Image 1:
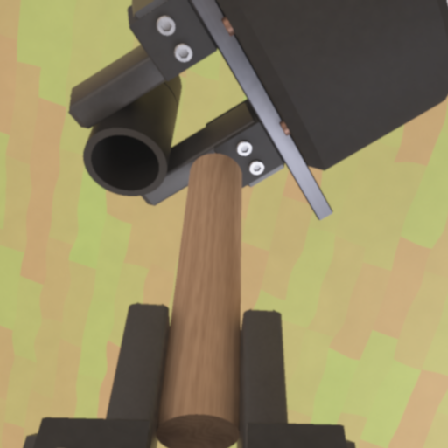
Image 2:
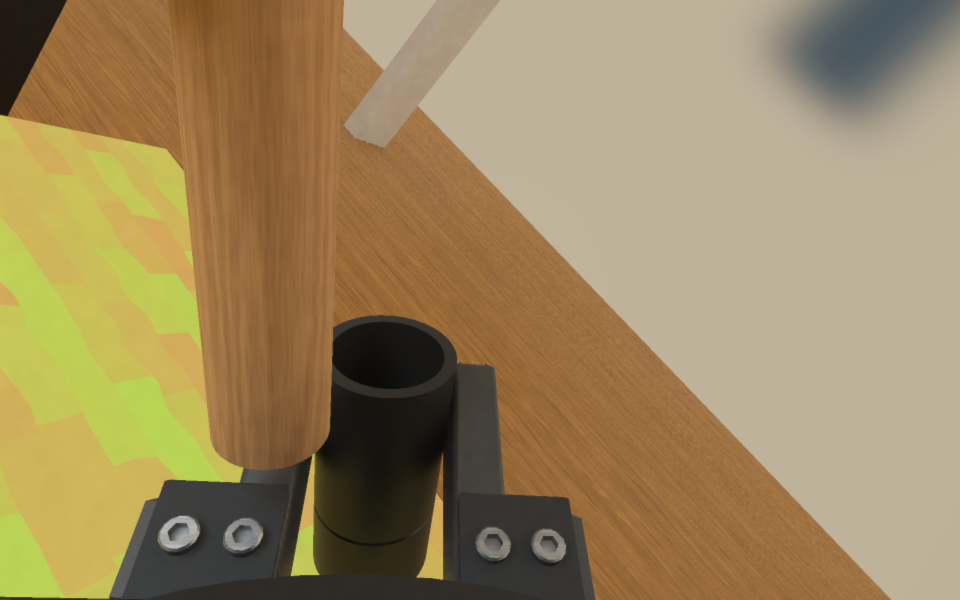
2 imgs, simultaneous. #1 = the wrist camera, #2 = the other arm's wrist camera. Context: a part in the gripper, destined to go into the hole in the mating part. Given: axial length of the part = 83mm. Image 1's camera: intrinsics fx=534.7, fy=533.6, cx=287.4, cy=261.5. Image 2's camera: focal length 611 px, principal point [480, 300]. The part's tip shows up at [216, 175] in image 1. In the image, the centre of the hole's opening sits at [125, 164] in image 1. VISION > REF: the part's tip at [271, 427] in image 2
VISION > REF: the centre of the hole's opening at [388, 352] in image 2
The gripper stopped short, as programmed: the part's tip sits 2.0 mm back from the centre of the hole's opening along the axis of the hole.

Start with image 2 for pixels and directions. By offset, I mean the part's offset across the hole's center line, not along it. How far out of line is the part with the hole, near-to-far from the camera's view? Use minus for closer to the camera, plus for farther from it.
-20.3 mm
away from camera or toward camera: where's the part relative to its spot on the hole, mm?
toward camera, 20.3 mm
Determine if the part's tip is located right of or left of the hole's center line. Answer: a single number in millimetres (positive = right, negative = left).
-16.7
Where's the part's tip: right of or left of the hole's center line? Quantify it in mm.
Left, 16.7 mm
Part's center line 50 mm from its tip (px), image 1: [207, 302]
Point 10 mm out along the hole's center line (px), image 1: [119, 184]
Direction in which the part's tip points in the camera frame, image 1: [-0.06, -0.70, 0.71]
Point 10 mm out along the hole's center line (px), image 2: [392, 302]
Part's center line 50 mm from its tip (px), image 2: [259, 29]
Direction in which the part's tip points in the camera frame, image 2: [-0.15, 0.85, 0.50]
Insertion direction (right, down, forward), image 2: [-0.15, 0.85, 0.50]
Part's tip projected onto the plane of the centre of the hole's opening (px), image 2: [272, 438]
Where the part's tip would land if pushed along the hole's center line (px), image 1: [216, 171]
